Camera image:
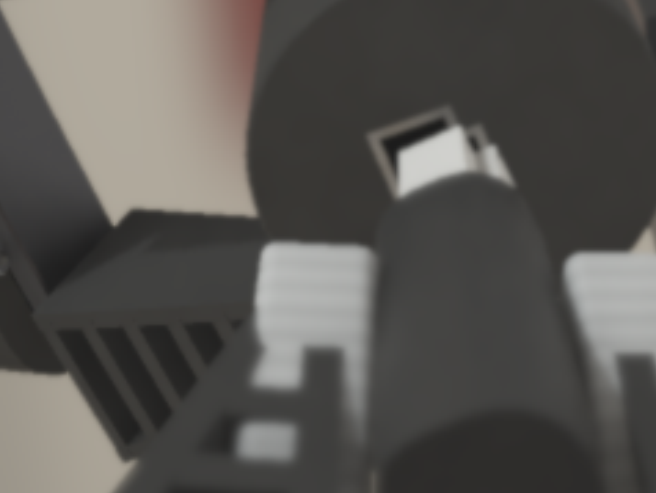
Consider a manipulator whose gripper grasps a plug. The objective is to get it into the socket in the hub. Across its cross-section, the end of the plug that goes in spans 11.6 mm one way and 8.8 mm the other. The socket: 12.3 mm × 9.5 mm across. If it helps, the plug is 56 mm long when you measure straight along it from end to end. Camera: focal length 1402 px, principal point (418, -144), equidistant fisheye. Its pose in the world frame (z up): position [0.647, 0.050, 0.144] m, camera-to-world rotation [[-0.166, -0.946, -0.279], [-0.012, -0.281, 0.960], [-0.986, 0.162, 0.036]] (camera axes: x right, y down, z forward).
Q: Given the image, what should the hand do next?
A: Swing the plug's back end 8 degrees away from the camera, pivoting on its tip. Twist it 4 degrees clockwise, as seen from its back end. Move the plug 2.1 mm left and 2.1 mm away from the camera. Then slide it straight in.
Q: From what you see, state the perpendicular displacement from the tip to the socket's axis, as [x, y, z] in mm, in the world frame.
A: [-2.0, -0.1, 2.2]
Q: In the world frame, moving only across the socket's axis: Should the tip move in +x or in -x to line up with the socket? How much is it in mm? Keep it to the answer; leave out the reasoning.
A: 2.0 mm -x
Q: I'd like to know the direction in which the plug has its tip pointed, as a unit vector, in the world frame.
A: [-0.14, 0.99, 0.03]
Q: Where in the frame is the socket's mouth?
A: (431, 175)
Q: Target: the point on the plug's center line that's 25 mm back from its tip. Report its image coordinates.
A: (467, 297)
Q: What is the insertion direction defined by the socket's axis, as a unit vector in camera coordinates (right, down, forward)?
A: [-0.05, -0.28, 0.96]
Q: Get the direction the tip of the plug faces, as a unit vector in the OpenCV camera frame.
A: [-0.02, -0.14, 0.99]
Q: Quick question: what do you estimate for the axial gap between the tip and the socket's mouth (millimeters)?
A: 6.9
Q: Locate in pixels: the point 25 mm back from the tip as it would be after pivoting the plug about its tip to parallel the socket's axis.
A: (474, 330)
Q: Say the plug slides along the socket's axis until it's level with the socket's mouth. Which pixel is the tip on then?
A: (449, 155)
